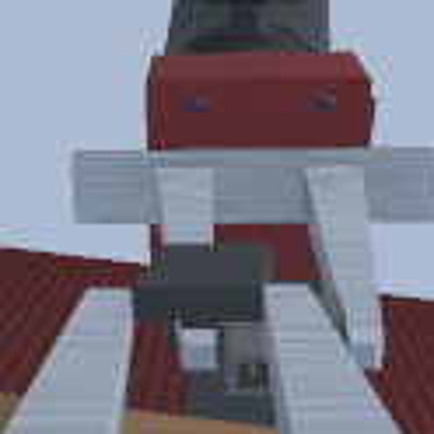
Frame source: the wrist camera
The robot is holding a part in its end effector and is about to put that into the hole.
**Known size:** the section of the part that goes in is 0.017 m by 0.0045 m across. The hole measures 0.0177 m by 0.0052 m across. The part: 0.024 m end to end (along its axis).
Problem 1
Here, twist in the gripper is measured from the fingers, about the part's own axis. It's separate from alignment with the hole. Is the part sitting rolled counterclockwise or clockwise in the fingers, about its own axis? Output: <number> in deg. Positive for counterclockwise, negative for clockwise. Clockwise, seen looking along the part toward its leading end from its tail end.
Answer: 1
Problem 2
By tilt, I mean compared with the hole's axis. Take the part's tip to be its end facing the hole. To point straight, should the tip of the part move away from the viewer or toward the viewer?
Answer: toward
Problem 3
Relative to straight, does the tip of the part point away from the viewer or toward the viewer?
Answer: away
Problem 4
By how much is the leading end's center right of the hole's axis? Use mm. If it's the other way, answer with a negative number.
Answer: -8.0
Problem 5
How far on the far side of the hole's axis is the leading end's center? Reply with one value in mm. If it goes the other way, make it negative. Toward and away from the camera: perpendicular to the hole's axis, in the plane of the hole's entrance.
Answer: -29.4
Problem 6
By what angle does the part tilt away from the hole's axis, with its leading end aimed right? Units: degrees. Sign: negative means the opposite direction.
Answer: 9
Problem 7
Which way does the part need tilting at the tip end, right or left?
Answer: Left
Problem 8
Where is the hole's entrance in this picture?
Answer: [287, 374]
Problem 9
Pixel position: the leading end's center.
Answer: [218, 256]
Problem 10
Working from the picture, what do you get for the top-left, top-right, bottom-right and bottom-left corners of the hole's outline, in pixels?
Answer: [237, 361], [337, 360], [336, 386], [237, 387]
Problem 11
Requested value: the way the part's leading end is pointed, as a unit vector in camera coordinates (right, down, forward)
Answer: [0.17, -0.29, 0.94]
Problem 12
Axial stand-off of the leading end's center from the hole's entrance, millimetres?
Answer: 12.9 mm
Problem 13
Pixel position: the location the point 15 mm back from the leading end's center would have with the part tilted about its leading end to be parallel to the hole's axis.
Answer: [222, 292]
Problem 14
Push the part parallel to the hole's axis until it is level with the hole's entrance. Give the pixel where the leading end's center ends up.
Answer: [216, 229]
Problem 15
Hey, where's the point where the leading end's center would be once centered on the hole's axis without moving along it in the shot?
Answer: [294, 408]
